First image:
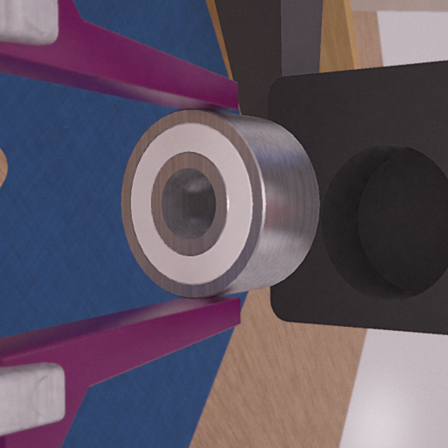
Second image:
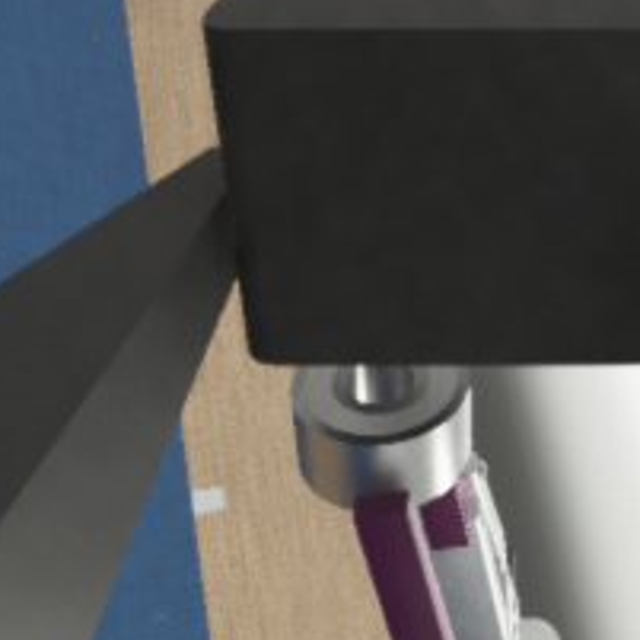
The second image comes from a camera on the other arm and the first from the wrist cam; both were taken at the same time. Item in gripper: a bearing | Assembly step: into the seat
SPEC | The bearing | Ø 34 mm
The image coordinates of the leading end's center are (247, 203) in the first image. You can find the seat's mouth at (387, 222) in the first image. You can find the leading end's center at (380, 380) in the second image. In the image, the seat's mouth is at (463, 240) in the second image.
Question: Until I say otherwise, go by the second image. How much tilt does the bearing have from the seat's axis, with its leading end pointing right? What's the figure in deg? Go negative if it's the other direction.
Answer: 0
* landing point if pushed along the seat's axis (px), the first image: (325, 203)
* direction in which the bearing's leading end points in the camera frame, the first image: [0.47, -0.03, 0.88]
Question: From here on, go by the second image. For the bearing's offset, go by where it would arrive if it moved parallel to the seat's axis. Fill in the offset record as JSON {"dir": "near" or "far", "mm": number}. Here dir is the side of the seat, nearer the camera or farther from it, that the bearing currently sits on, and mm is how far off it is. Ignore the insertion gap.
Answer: {"dir": "near", "mm": 2.9}
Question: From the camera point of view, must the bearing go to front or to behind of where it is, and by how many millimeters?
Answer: To behind, 2.9 mm
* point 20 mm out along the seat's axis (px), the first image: (339, 225)
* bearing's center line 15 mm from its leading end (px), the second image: (384, 440)
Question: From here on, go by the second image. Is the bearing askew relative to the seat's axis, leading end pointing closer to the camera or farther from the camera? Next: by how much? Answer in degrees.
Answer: 0°
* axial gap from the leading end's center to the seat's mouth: 28.2 mm
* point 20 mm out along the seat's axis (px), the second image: (465, 330)
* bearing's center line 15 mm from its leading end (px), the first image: (194, 204)
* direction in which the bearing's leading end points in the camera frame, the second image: [0.01, -0.90, -0.44]
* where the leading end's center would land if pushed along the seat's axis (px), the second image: (372, 254)
